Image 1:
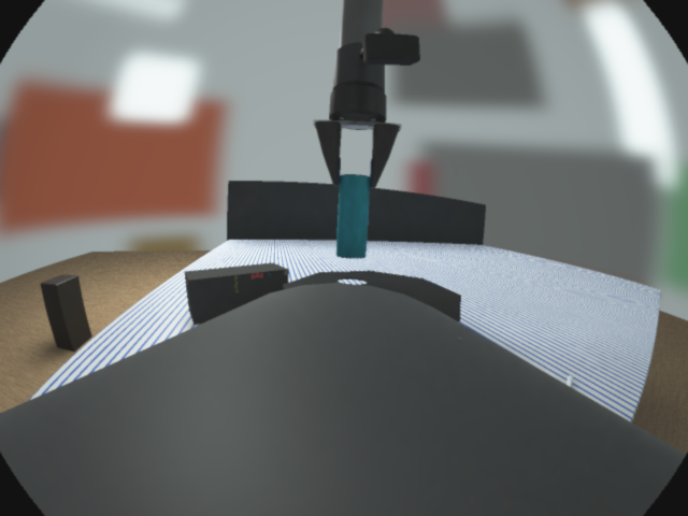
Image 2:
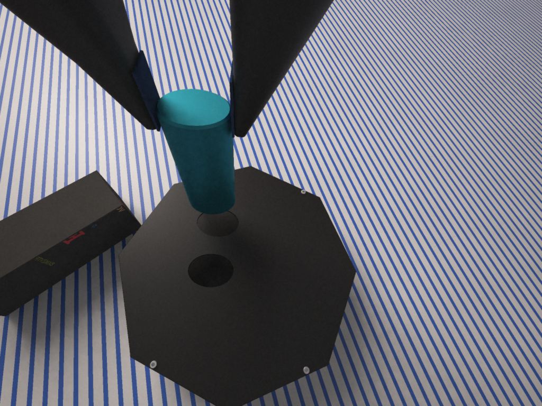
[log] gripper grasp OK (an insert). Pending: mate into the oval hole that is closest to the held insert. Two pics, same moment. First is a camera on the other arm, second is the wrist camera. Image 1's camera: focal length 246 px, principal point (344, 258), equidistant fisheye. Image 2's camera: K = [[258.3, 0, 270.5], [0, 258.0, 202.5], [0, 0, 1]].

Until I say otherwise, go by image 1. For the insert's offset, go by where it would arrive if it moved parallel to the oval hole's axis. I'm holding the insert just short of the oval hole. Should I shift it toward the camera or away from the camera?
I should shift it toward the camera.

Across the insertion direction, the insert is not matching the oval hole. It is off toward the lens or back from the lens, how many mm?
Back from the lens, 7.2 mm.

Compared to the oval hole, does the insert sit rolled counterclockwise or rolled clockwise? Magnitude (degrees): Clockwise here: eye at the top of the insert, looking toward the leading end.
2° counterclockwise
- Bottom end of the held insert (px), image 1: (350, 256)
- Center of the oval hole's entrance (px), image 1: (352, 281)
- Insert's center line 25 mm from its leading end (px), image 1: (352, 234)
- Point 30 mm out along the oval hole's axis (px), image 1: (353, 254)
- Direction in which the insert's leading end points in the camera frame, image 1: [-0.05, 0.98, 0.17]
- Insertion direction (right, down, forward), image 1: [-0.05, 0.98, 0.17]
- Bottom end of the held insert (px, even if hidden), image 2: (212, 200)
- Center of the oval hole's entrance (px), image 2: (218, 222)
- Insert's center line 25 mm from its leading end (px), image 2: (209, 183)
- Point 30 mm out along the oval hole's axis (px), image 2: (215, 206)
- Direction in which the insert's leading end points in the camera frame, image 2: [-0.11, 0.45, 0.89]
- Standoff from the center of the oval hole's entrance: 2.62 cm
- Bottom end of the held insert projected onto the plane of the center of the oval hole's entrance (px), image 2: (215, 214)
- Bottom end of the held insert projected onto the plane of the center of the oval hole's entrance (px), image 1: (349, 279)

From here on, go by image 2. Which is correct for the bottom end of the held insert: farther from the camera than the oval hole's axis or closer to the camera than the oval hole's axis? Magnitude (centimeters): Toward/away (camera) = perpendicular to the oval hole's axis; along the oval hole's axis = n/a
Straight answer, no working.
0.78 cm farther
